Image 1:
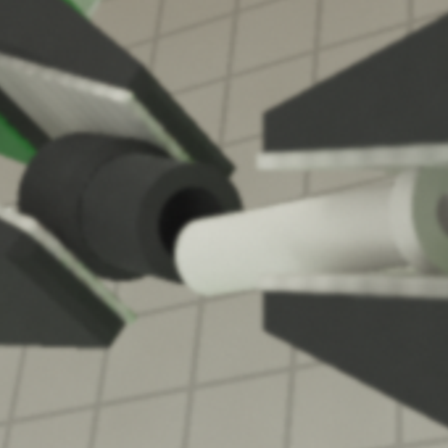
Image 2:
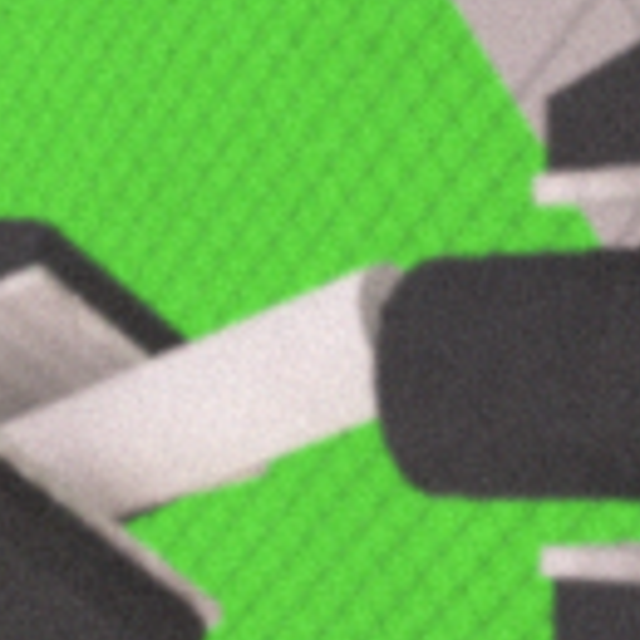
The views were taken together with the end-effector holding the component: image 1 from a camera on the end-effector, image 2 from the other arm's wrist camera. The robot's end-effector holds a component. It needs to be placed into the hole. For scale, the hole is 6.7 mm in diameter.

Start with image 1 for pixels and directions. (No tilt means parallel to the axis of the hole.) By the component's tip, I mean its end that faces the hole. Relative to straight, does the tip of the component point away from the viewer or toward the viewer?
toward
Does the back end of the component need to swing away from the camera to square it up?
No
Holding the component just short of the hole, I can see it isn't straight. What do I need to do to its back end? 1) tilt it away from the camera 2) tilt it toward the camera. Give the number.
2
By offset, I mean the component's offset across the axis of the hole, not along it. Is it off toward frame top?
No
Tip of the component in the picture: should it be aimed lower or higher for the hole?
higher
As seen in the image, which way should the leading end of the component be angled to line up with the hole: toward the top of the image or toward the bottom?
top
